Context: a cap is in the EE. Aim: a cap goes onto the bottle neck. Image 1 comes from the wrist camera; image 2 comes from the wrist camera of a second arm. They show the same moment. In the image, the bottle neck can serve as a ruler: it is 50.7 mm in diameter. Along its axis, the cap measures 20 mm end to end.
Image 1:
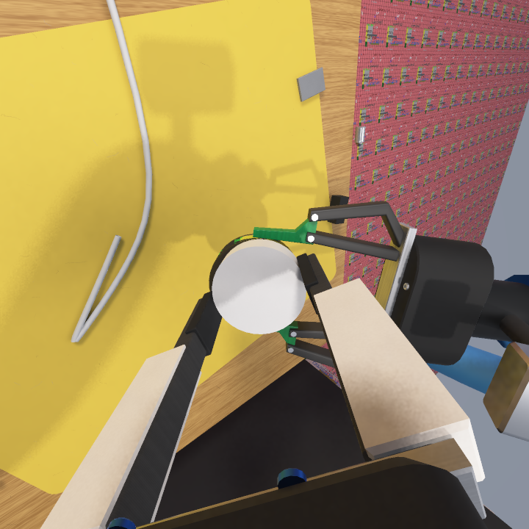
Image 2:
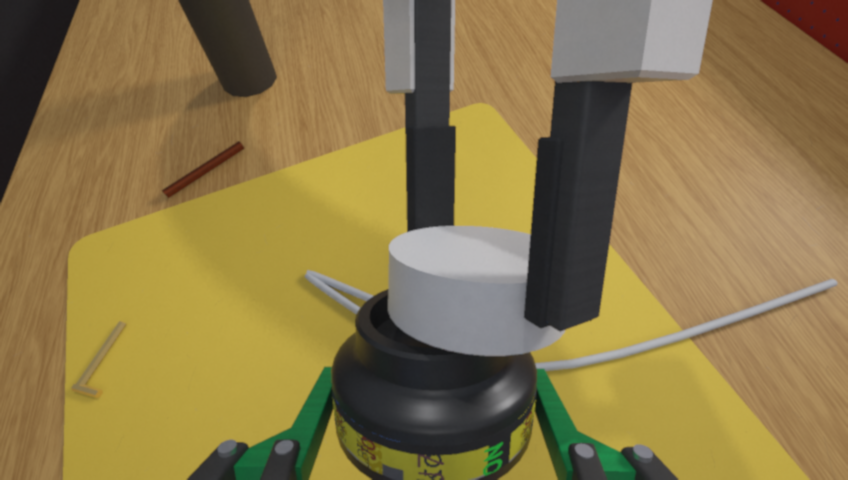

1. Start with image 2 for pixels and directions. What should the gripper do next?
Tilt the cap's rear end 2° left, pivoting on its leading end. Move the cap 13.2 mm left and 2.3 mm away from the camera. Then push it straight on.
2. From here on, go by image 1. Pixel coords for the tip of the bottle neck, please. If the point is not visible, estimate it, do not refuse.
[254, 296]
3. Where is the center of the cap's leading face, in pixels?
[260, 280]
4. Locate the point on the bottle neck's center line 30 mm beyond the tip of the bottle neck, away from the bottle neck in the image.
[251, 319]
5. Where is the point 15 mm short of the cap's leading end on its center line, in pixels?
[259, 289]
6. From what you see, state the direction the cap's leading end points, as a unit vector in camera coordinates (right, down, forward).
[0.04, -0.29, 0.96]
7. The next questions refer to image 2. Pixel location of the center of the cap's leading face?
[475, 308]
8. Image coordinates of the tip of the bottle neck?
[434, 312]
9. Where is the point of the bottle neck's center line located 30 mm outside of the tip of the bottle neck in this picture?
[434, 222]
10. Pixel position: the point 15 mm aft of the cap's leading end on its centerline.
[479, 263]
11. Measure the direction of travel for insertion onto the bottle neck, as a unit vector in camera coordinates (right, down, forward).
[0.00, 0.95, 0.31]
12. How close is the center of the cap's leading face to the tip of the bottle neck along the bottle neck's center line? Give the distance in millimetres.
3.0 mm
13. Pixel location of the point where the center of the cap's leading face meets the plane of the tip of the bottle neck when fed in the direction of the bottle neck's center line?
[475, 316]
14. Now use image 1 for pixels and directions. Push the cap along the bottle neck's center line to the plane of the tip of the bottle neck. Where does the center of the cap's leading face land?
[260, 278]
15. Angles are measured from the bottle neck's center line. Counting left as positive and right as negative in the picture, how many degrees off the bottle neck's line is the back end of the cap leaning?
2°
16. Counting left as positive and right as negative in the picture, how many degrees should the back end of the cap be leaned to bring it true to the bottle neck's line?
-2°
